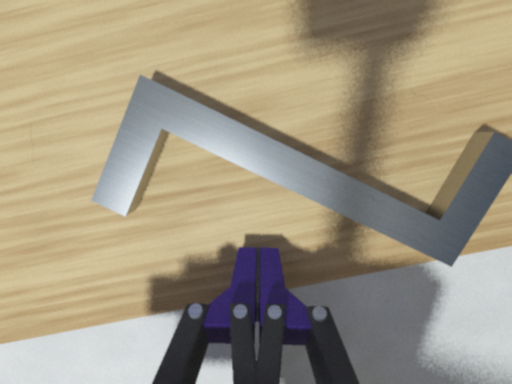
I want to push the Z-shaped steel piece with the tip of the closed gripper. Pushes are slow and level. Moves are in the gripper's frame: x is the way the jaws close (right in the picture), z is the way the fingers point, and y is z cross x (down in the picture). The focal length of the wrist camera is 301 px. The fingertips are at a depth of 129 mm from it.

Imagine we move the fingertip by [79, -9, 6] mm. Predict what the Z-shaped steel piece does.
It slides, and turns counterclockwise by about 10° (seen from above).
